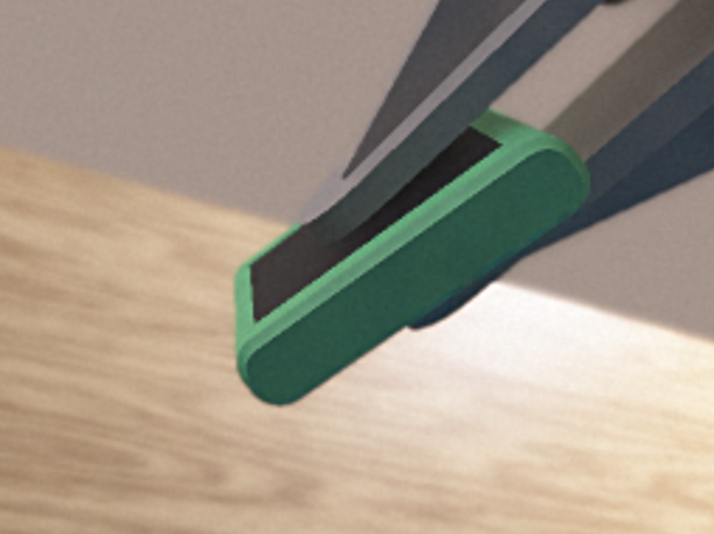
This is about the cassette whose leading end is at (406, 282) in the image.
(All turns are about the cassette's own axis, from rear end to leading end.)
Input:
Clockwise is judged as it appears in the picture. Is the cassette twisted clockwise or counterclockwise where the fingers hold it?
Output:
clockwise

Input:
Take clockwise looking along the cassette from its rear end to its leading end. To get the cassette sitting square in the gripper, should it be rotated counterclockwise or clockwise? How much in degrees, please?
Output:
7 deg clockwise

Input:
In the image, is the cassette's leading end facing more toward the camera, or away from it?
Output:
toward
